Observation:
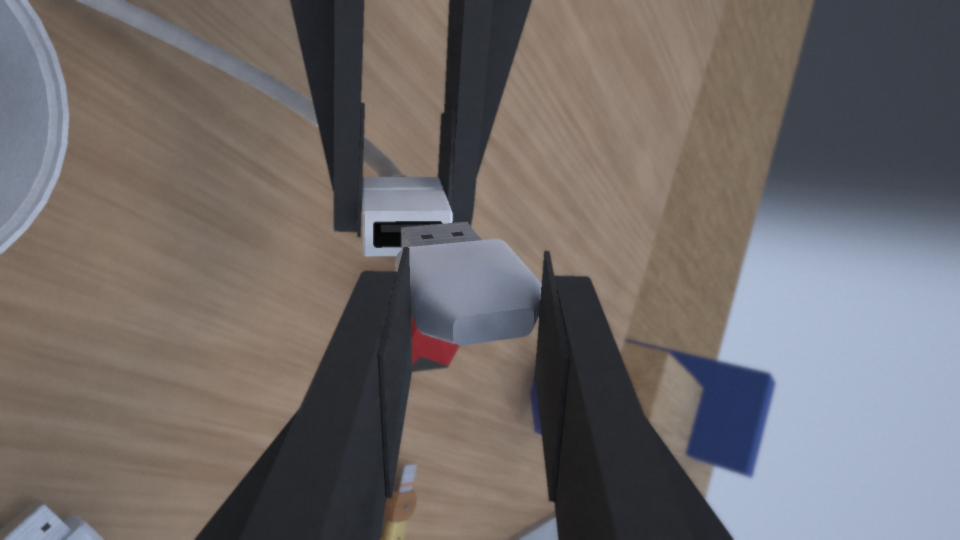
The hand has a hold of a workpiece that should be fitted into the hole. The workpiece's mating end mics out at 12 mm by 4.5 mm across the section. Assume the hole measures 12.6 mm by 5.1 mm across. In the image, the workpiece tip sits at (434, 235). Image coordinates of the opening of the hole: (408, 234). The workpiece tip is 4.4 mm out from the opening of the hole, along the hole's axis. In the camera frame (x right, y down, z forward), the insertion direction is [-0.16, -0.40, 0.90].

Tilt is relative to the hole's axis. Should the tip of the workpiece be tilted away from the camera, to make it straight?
Yes

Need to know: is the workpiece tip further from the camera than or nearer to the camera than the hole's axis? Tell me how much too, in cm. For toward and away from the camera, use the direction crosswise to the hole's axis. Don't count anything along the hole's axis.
nearer, 0.03 cm

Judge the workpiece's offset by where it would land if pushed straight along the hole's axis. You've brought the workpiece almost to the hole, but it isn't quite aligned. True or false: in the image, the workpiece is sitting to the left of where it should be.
False

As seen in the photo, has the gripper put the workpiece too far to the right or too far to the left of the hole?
It has put it too far to the right.

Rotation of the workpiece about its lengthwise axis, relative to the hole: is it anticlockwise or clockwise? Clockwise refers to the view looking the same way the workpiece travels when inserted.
anticlockwise

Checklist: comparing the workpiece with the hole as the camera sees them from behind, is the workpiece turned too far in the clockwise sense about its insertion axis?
No

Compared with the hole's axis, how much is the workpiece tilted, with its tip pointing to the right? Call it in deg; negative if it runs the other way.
-7

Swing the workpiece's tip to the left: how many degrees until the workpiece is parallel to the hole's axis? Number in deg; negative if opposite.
-7

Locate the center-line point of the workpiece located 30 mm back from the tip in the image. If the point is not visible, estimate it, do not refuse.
(485, 313)

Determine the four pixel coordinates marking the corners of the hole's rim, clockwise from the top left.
(372, 221), (442, 220), (442, 246), (373, 247)

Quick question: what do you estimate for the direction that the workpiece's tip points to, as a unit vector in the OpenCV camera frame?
[-0.29, -0.40, 0.87]

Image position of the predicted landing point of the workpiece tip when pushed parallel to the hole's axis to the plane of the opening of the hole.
(432, 227)

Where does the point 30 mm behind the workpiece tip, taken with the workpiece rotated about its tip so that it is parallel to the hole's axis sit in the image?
(456, 314)
